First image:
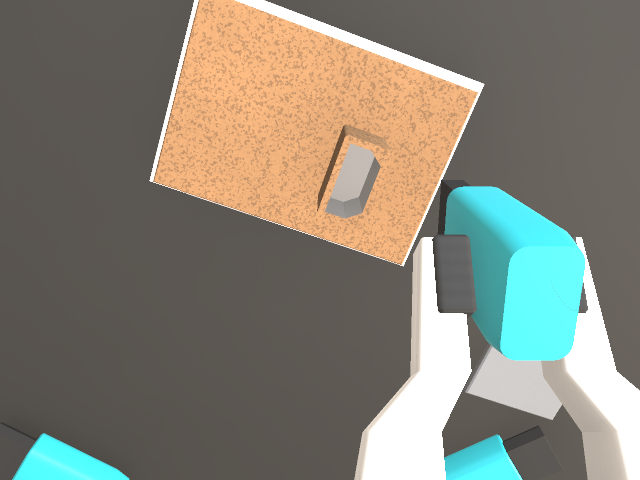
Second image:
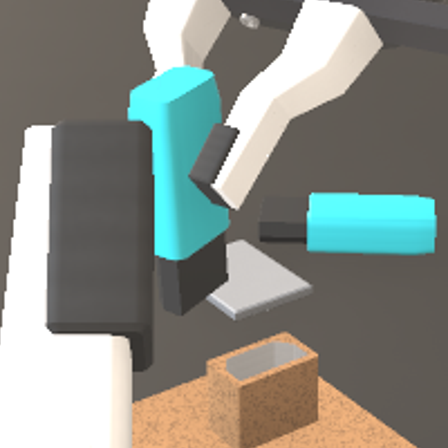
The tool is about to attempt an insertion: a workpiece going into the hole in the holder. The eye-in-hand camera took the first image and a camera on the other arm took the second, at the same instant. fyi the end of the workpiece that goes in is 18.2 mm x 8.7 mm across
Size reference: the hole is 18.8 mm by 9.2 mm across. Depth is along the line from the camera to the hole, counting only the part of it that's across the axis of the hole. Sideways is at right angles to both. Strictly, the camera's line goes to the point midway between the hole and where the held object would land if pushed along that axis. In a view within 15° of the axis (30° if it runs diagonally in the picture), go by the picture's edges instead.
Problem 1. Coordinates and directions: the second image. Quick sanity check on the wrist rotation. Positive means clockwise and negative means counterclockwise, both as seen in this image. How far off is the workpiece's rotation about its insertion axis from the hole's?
-19.5°
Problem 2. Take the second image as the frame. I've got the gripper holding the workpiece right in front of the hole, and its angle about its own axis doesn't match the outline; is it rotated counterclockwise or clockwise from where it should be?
It's rotated 19.5° counterclockwise from where it should be.
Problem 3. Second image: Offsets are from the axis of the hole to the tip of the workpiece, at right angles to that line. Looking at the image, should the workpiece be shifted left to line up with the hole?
No
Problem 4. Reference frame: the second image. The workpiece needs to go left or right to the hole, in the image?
Right
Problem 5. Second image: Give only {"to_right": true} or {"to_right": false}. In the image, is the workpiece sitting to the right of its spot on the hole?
{"to_right": false}
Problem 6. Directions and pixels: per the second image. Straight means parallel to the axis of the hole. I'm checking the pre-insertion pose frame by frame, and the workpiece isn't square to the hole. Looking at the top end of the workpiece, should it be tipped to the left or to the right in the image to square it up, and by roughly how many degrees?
To the right, about 2.6°
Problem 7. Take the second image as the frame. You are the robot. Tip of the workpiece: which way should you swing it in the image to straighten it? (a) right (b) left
b
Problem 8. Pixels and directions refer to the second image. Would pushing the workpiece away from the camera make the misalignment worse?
Yes
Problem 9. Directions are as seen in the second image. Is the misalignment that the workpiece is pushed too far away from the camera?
Yes
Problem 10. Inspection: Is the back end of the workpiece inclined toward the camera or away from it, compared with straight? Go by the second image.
The back end is inclined 2.4° toward the camera.
